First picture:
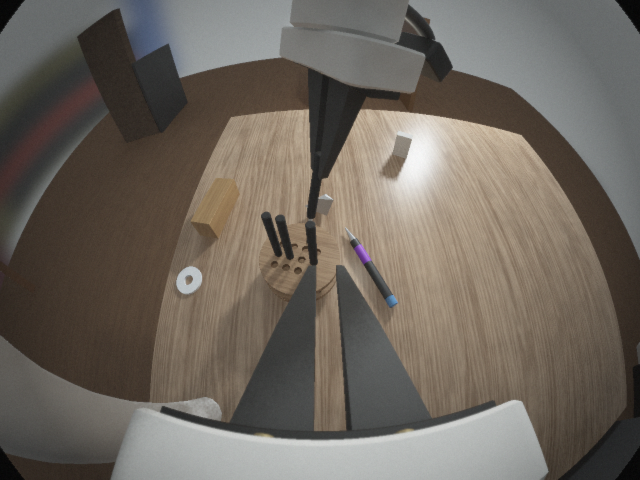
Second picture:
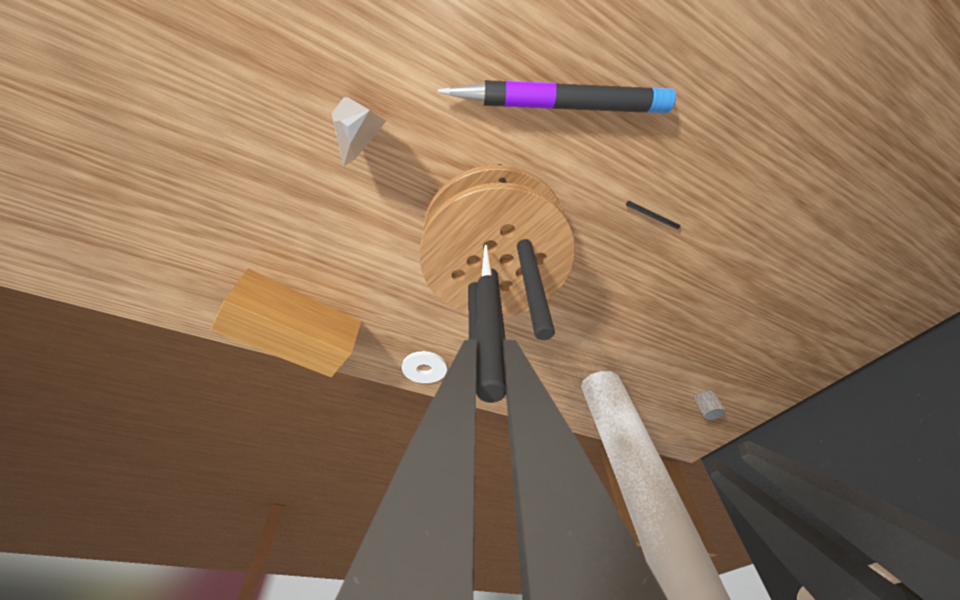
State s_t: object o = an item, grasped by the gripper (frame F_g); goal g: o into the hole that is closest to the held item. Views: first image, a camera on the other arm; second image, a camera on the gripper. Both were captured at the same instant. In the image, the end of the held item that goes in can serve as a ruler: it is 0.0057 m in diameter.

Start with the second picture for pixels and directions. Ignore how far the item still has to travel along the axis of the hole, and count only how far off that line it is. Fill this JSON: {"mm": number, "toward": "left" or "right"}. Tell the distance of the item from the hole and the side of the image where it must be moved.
{"mm": 2.8, "toward": "right"}

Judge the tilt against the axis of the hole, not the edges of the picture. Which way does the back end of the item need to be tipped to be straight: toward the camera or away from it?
The back end needs to be tipped away from the camera.

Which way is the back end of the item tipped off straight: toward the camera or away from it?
The back end is tipped toward the camera.

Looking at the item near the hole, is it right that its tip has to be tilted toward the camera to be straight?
Yes

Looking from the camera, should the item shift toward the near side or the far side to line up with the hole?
Far side
